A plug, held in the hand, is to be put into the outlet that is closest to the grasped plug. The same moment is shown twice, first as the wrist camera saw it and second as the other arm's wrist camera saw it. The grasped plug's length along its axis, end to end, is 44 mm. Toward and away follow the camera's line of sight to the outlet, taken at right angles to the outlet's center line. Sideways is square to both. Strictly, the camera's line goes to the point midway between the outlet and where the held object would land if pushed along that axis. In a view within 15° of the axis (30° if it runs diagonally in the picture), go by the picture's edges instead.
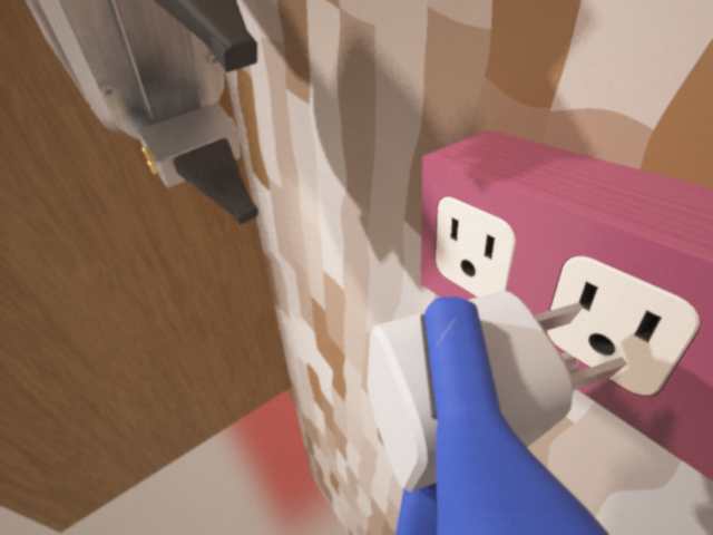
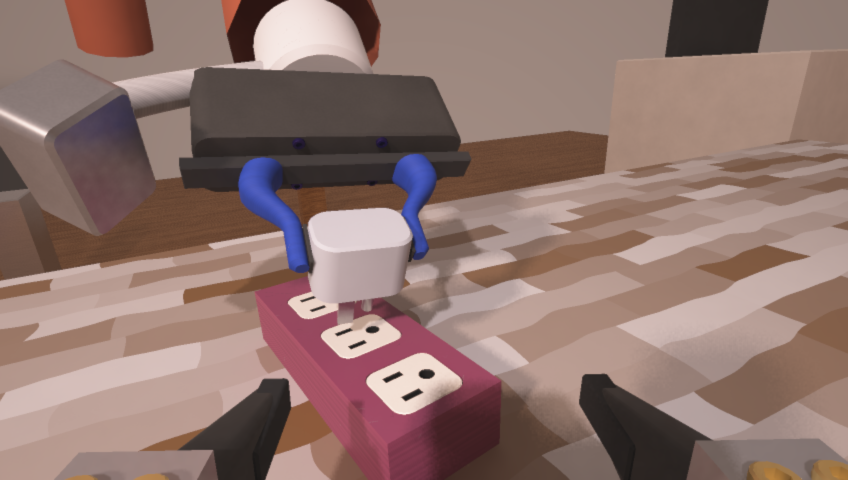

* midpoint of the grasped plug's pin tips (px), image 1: (584, 350)
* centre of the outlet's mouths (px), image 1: (608, 327)
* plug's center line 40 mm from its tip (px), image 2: (360, 235)
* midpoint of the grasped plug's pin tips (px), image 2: (353, 310)
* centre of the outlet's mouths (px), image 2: (360, 334)
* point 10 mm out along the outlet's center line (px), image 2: (358, 314)
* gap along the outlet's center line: 12 mm
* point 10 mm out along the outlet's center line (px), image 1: (585, 349)

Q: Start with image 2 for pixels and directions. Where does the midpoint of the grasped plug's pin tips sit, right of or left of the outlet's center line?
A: left
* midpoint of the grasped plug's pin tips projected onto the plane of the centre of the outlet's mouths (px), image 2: (356, 335)
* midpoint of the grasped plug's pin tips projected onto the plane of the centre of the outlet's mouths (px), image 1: (614, 322)

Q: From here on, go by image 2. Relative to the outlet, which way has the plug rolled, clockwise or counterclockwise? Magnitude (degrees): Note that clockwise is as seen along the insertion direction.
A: clockwise, 15°

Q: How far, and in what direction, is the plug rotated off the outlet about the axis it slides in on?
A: 15 degrees clockwise

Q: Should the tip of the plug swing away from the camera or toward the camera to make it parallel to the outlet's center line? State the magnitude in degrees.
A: toward, 18°

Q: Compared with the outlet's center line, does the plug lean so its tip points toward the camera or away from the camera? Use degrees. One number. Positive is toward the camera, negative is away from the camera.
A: -18

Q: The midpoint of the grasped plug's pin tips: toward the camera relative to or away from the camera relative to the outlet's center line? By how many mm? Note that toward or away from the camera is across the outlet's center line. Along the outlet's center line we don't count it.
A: 0 mm
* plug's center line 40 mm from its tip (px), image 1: (407, 407)
